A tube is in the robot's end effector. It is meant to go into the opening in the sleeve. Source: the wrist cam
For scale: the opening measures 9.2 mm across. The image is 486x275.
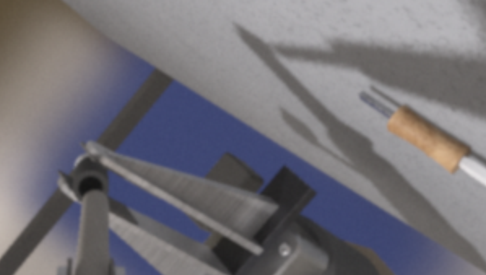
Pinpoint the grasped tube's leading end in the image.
(95, 203)
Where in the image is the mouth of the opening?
(90, 188)
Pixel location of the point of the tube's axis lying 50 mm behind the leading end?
(92, 256)
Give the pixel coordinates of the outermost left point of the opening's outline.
(78, 187)
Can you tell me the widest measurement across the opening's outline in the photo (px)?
26 px
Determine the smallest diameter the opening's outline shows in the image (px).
24 px
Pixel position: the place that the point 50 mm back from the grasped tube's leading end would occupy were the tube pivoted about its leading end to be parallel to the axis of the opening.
(95, 266)
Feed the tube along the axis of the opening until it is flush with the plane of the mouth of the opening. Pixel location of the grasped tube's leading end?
(95, 192)
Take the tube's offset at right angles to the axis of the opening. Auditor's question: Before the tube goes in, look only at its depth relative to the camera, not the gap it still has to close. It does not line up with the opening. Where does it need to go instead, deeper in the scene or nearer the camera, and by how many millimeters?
Nearer the camera, 2 mm
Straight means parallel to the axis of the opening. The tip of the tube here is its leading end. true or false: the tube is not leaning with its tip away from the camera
false
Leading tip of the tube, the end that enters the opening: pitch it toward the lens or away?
Toward the lens
